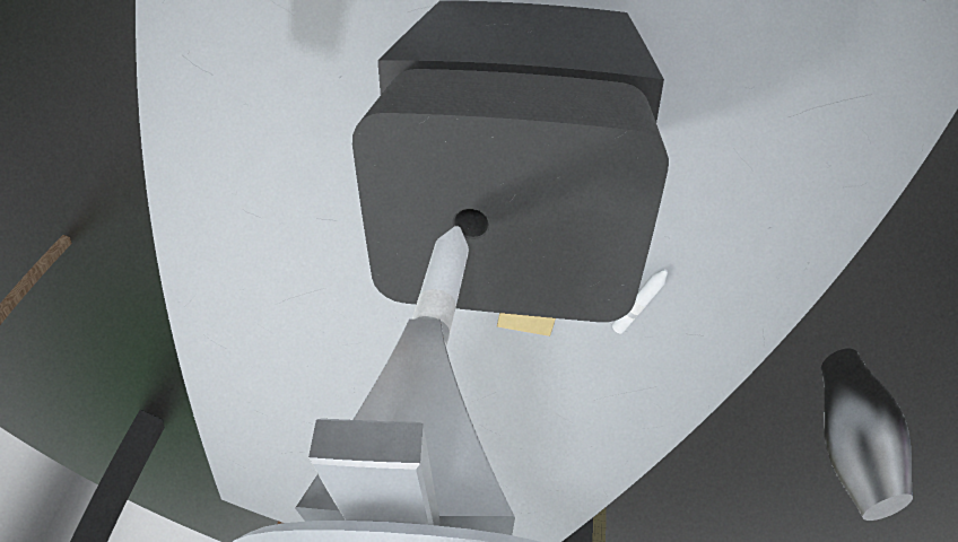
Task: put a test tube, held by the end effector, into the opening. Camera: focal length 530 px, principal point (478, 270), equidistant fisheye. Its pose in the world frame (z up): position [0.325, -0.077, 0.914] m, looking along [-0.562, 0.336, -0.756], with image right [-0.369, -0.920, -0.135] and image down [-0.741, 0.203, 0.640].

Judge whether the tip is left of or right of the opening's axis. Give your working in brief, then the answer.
Tip at (456, 229), opening at (471, 224)
Gap along the axis ≈ 3.4 mm
Pushed straight in, it lands at (458, 223)
Its miss has a component of 12.2 px left
Scale that way ≈ 3.2 px/mm
Offset = 12.2 / 3.2 = 3.8 mm
Final answer: Left

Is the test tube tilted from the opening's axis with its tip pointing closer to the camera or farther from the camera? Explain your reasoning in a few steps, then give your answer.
If it were straight, the test tube would be seen about 37° from end-on
It's seen about 39° from end-on
Its tail end leans 39 - 37 = 2° farther from the camera, so its tip points closer to the camera
Final answer: Closer

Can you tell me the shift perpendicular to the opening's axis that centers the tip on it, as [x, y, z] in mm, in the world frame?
[-1.4, -3.7, 0.0]

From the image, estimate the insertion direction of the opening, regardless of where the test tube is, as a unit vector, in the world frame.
[0.00, 0.00, -1.00]
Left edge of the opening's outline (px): (454, 219)
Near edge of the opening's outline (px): (475, 210)
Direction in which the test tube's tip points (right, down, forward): [0.14, -0.67, 0.73]
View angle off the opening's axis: 36°
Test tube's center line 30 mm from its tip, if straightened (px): (438, 295)
